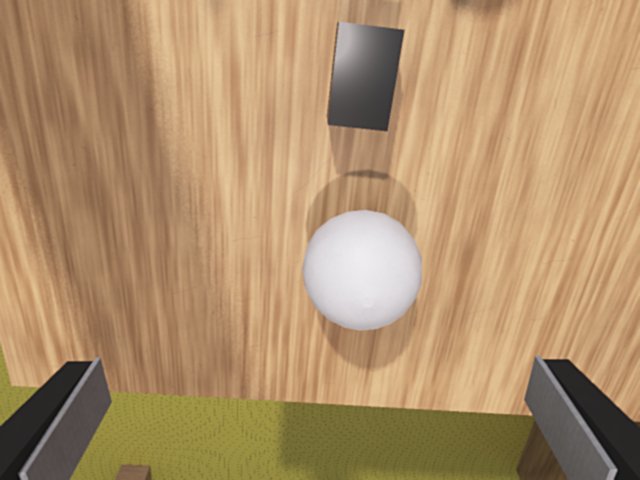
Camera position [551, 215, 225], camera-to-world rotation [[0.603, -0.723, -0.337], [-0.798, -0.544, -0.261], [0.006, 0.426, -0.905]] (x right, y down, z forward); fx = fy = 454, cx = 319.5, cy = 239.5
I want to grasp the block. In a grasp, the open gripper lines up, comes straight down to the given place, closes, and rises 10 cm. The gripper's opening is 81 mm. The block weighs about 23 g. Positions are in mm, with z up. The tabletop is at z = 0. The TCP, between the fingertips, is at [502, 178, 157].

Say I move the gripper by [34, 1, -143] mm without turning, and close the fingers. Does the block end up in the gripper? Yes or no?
Yes

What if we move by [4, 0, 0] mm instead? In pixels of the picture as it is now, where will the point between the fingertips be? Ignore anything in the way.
[331, 364]

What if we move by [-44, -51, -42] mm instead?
[361, 443]

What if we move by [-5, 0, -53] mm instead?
[307, 265]

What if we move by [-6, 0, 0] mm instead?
[301, 396]

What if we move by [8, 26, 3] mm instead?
[218, 290]

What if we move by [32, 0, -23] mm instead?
[406, 211]

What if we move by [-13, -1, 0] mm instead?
[283, 420]

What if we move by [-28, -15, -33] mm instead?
[300, 384]
